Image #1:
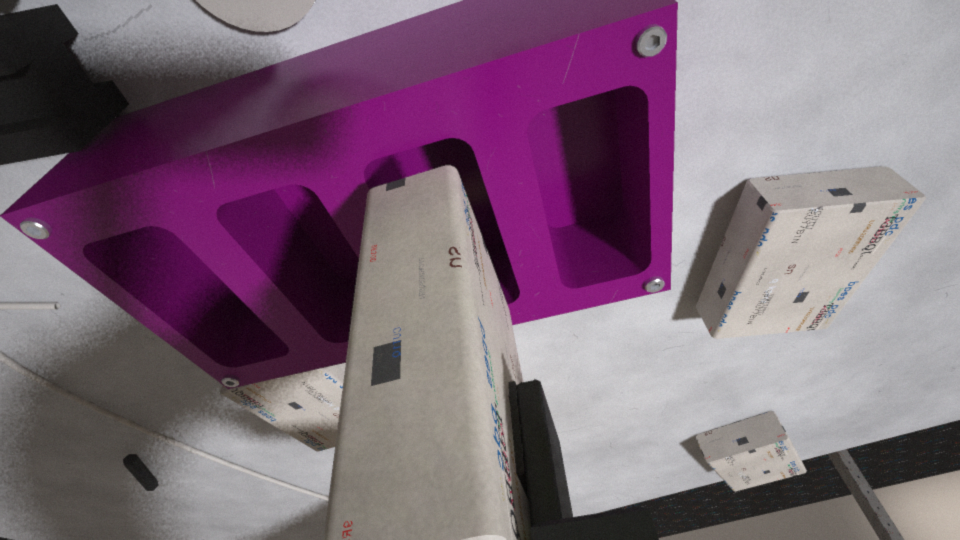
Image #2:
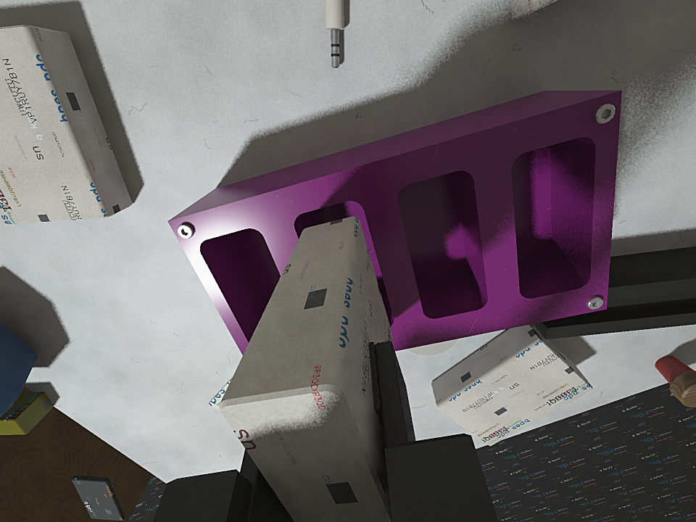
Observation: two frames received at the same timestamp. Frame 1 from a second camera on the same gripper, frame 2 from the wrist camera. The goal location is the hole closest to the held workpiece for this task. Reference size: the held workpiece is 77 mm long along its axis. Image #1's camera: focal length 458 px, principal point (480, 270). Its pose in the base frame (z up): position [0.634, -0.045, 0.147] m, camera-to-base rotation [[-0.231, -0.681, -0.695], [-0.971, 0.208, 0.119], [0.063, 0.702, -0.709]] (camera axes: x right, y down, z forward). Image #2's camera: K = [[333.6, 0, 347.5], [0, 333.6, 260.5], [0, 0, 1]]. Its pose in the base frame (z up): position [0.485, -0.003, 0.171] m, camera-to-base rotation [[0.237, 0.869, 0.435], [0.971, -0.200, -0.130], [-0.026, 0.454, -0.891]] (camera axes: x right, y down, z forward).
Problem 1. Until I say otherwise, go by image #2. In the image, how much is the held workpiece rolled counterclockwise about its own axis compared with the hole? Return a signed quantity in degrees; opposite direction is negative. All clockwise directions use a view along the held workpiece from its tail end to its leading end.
0.0
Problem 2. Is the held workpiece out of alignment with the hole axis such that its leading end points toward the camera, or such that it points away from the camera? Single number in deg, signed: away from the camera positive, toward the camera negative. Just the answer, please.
-1.0
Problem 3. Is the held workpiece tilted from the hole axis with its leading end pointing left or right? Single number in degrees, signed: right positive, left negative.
+2.3
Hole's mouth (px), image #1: (452, 243)
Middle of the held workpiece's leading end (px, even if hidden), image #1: (447, 260)
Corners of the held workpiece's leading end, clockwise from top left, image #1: (368, 190), (452, 164), (507, 312), (444, 329)
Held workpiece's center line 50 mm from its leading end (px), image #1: (461, 434)
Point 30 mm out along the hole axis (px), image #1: (454, 327)
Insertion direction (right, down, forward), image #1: [-0.06, -0.70, 0.71]
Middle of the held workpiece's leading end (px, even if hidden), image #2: (350, 285)
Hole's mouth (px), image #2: (347, 276)
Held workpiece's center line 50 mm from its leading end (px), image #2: (338, 385)
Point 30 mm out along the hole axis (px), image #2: (345, 320)
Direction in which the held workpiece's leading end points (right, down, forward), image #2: [0.07, -0.47, 0.88]
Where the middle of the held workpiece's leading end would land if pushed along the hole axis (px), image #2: (350, 276)
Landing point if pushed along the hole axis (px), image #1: (447, 242)
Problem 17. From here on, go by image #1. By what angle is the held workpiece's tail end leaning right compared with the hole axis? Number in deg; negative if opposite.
+2.3
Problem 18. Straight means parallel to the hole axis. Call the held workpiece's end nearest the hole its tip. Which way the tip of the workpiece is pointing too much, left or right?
It points too much to the left.
